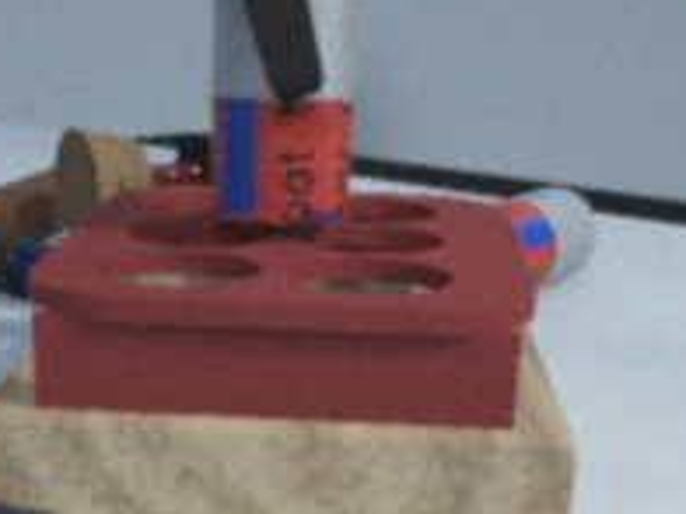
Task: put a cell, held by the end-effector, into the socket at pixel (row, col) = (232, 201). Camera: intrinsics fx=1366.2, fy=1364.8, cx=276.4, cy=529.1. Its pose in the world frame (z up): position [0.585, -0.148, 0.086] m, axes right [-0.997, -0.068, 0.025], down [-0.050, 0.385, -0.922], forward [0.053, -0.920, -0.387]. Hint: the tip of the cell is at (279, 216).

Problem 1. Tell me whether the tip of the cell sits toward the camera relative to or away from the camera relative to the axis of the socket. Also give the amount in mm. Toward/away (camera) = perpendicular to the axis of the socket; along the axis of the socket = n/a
Can't tell exactly from this view: somewhere between 1 mm away and 16 mm away. I'd look again from closer, or from another side.
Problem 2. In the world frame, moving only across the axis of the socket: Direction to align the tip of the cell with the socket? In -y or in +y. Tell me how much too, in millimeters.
Unclear from this view: probably between 1 mm +y and 14 mm +y. A closer look or another angle would help.
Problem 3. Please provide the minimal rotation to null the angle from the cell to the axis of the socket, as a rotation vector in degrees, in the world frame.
[-3, 0, 0]
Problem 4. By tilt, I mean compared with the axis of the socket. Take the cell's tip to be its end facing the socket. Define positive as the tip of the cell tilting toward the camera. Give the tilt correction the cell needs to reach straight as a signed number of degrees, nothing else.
-3.0
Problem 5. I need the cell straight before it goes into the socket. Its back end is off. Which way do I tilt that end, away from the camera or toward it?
Toward the camera.
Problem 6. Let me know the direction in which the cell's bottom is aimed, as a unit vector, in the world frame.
[0.00, 0.05, -1.00]
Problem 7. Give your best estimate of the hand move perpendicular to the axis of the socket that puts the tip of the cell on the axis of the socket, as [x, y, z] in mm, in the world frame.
[14.4, 4.7, 0.0]
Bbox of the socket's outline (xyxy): [126, 219, 275, 247]
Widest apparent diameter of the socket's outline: 149 px
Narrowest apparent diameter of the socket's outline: 28 px
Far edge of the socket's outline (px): (203, 219)
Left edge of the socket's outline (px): (126, 230)
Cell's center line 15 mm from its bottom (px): (281, 134)
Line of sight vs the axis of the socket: 79.4°
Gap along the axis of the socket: 3 mm
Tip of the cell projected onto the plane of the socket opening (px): (279, 230)
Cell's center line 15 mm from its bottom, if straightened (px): (281, 135)
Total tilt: 3.0°
